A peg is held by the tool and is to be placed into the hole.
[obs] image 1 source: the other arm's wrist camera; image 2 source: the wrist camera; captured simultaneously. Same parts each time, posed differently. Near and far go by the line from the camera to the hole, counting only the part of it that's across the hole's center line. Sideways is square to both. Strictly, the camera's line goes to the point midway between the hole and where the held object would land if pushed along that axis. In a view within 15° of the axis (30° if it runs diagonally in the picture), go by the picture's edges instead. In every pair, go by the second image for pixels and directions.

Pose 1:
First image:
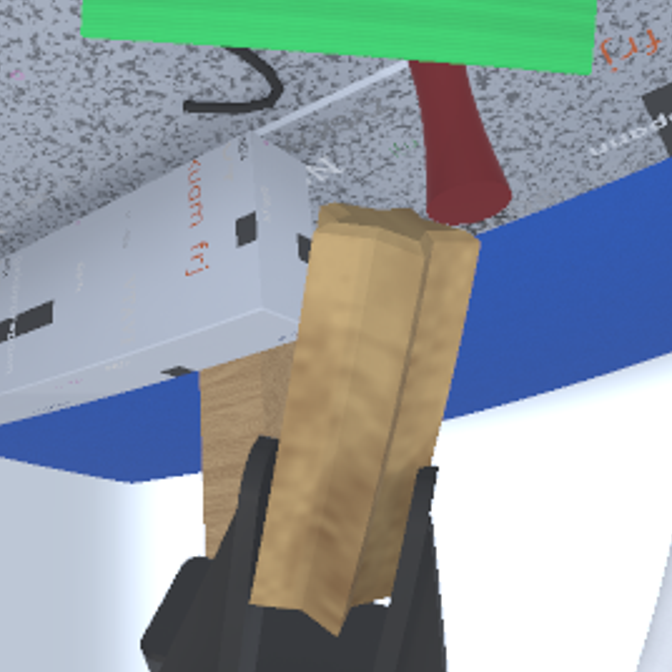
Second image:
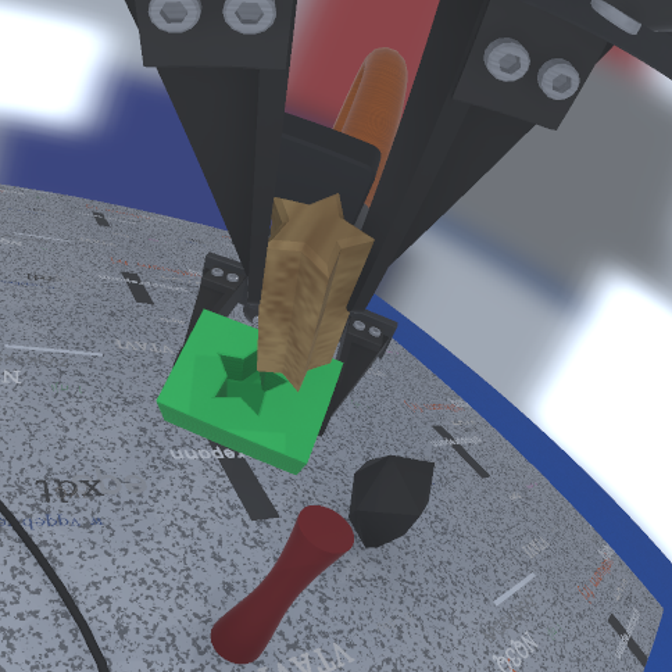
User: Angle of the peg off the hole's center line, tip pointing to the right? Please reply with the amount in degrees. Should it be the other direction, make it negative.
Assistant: +3

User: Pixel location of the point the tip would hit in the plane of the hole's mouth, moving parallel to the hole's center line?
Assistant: (283, 382)

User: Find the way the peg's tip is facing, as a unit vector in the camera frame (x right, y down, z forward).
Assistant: [0.04, 0.39, 0.92]

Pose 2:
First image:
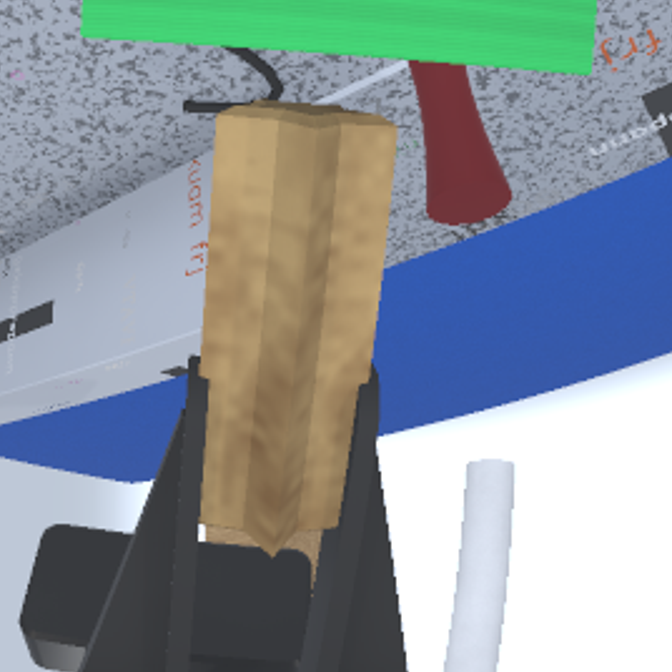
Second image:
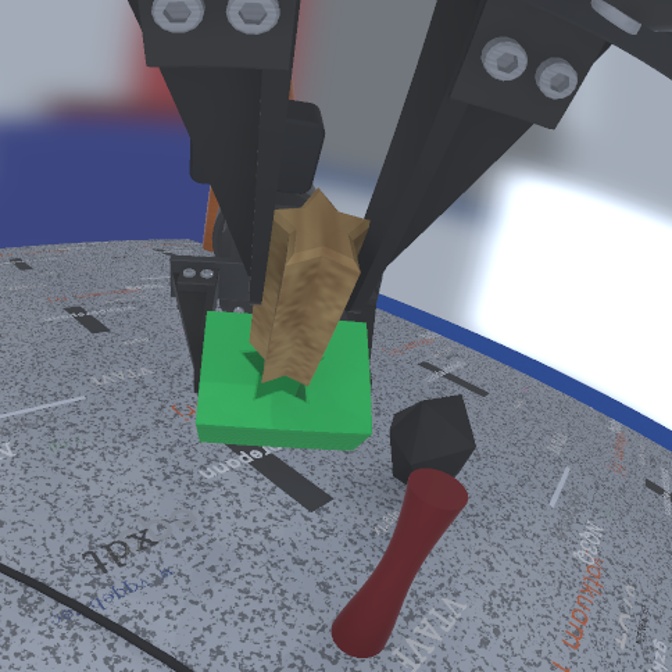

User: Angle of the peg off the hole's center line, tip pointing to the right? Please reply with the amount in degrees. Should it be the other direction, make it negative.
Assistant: 0

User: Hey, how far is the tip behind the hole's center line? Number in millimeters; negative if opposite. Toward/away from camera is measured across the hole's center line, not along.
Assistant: 0.0

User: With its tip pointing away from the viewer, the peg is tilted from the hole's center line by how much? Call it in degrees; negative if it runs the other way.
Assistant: 0

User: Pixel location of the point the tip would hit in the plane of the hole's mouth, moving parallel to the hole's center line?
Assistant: (282, 366)

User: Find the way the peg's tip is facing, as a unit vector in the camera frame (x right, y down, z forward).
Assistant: [-0.01, 0.39, 0.92]

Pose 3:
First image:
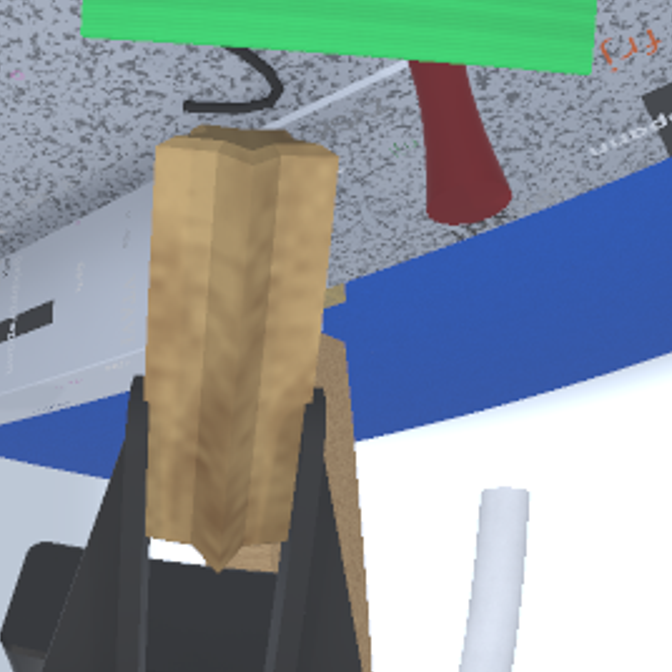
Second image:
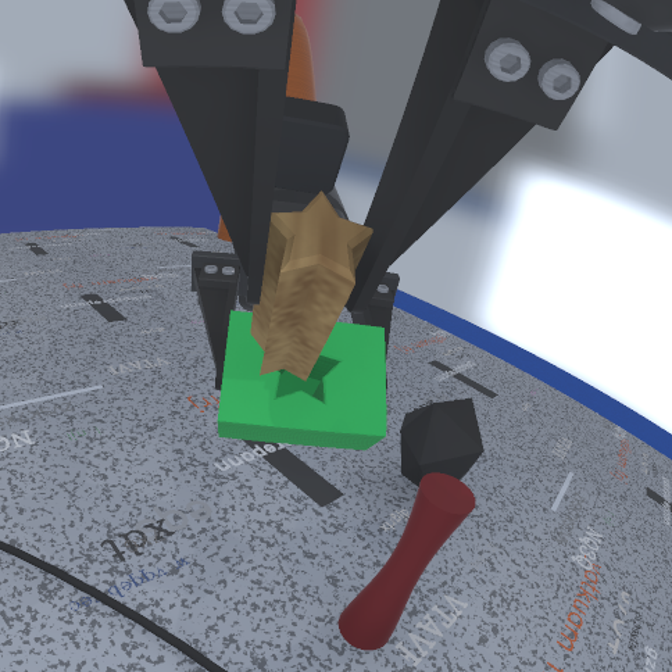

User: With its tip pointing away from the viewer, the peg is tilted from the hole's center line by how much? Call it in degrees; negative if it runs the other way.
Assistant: +2

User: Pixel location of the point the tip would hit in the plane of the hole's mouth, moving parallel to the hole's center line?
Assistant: (280, 364)

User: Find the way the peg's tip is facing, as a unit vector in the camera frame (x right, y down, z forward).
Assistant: [0.00, 0.32, 0.95]

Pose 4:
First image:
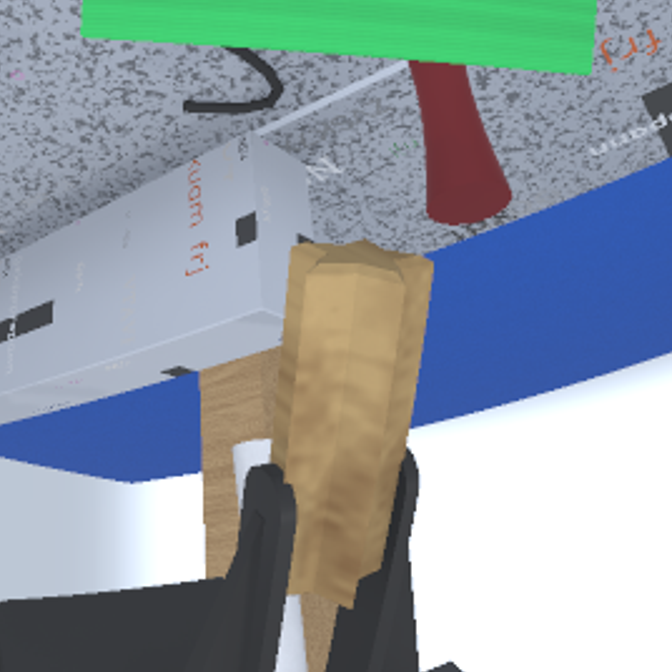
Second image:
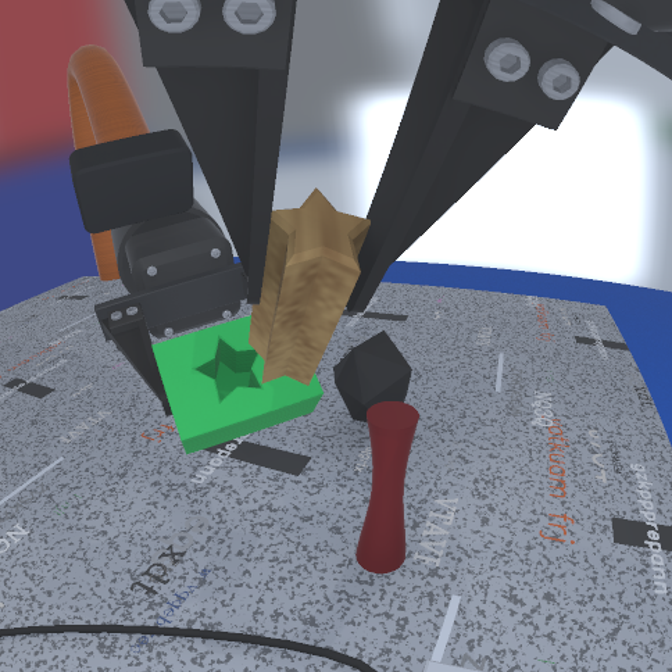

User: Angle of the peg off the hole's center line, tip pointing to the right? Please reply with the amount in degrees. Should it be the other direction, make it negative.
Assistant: 0

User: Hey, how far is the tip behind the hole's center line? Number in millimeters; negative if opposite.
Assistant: -6.6

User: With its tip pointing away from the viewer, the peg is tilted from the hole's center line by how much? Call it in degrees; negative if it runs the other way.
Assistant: 0

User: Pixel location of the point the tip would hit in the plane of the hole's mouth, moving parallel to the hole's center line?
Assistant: (274, 391)

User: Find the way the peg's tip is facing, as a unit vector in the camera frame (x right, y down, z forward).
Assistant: [-0.01, 0.39, 0.92]
